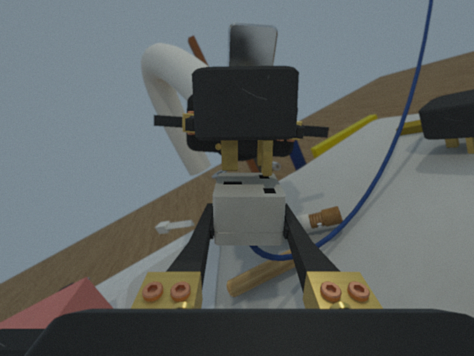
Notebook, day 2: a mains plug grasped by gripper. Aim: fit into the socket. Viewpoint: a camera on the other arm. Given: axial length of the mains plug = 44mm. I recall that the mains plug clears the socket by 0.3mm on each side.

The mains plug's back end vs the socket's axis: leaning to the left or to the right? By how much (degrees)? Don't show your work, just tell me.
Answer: 1° left

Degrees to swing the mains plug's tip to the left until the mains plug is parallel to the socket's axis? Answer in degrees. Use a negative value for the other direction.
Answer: 1

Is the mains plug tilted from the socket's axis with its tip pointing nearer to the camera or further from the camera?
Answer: nearer

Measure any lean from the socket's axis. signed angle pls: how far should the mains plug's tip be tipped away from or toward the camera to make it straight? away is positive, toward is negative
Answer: +3°

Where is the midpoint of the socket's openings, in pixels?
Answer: (247, 183)

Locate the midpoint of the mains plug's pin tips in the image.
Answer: (244, 170)

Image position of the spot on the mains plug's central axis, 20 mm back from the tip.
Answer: (244, 129)

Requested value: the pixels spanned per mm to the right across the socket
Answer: 2.0

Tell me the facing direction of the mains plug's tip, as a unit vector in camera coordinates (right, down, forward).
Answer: [0.01, 0.97, 0.24]

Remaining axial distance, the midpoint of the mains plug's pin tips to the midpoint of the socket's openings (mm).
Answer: 6.3 mm

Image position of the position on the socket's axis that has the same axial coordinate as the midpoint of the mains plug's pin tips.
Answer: (247, 170)

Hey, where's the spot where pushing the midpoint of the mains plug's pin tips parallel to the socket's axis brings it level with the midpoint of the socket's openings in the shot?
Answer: (244, 182)
